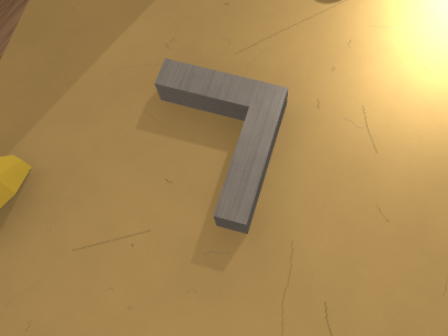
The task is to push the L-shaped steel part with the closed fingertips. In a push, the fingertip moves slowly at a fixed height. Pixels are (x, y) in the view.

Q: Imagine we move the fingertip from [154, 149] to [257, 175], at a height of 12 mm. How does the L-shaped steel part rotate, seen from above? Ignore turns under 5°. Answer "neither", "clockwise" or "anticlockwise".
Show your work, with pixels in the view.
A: In the view, it goes mostly right.
The center of mass is at [234, 128].
The push's line passes below the center of mass.
Pushing right, below the center of mass, turns it counterclockwise.
Answer: anticlockwise
